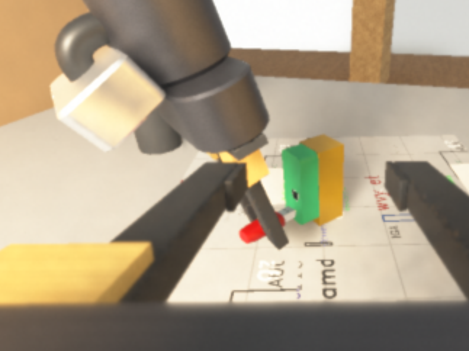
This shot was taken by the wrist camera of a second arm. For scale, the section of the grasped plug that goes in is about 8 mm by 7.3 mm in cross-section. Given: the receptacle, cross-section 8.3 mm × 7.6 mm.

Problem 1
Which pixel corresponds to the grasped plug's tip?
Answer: x=292, y=211
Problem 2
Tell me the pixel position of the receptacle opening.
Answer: x=295, y=195
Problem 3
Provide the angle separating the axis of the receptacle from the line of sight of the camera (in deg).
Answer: 64°
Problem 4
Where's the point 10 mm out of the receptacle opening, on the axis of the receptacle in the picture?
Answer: x=284, y=199
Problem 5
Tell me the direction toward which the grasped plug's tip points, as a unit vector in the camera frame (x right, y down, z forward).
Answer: [0.72, -0.34, 0.60]
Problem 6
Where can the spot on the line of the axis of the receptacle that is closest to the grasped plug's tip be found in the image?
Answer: x=280, y=201
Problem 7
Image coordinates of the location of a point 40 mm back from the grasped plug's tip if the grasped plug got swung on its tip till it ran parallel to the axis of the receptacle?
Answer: x=244, y=232
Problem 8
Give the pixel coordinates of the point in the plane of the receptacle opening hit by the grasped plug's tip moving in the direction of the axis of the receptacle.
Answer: x=306, y=205
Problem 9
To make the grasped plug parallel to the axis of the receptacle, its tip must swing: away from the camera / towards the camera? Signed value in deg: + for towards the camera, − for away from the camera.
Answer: 7
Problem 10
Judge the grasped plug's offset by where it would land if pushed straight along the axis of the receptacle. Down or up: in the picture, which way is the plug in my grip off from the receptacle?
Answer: down
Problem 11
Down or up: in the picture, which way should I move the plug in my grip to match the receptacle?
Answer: up
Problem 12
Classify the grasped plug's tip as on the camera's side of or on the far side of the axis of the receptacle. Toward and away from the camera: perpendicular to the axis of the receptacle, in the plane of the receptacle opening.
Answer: Camera's side
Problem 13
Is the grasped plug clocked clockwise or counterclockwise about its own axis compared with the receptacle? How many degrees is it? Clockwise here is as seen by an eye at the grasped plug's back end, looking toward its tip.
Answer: Unclear from this view: probably between 41° clockwise and 24° counterclockwise. A closer look or another angle would help.
